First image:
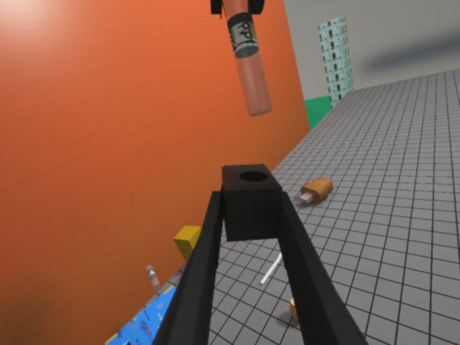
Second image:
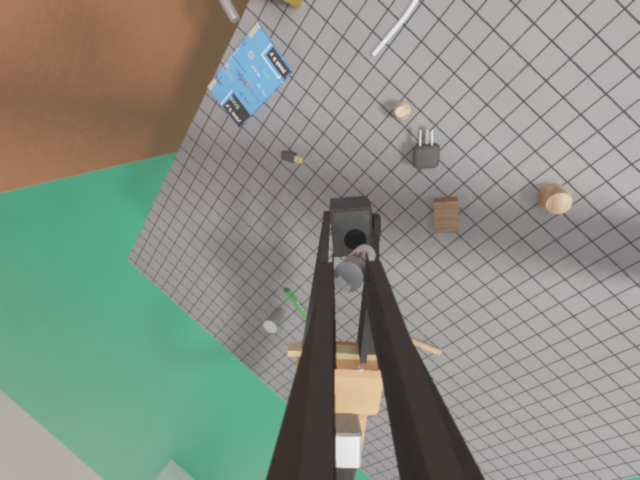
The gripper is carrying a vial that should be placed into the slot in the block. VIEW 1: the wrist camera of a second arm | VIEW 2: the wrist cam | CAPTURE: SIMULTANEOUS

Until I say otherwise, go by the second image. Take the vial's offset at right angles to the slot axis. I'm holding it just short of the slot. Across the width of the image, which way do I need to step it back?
To the left.
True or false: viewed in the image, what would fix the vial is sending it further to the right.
False
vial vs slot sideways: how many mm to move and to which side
3.8 mm, left
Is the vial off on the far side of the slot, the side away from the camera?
No
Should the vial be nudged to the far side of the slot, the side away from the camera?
Yes
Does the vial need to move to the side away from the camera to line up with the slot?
Yes
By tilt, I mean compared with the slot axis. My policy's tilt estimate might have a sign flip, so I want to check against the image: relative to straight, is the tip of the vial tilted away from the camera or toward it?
The tip is tilted away from the camera.
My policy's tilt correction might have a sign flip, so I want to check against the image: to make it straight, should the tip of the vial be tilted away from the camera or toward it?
The tip should be tilted toward the camera.
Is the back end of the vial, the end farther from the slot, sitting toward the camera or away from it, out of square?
Toward the camera
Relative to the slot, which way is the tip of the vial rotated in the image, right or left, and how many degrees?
Right, 9 degrees
